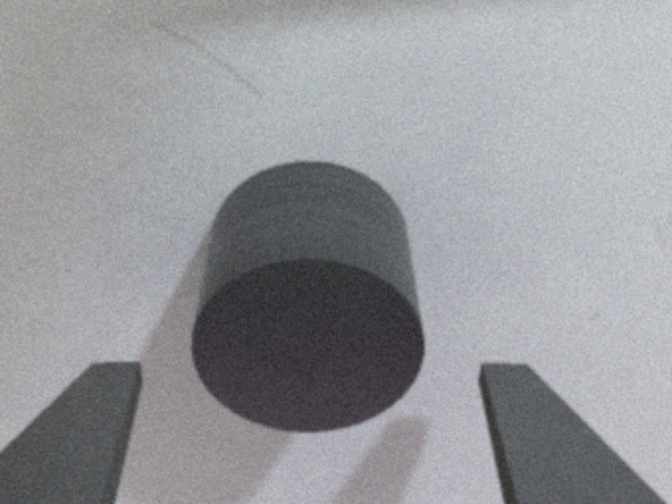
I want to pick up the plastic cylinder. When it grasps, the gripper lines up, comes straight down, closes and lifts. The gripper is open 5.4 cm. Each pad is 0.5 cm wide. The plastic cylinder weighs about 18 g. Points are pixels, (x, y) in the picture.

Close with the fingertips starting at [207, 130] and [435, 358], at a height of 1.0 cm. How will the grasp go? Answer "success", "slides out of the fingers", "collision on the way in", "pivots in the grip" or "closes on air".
success
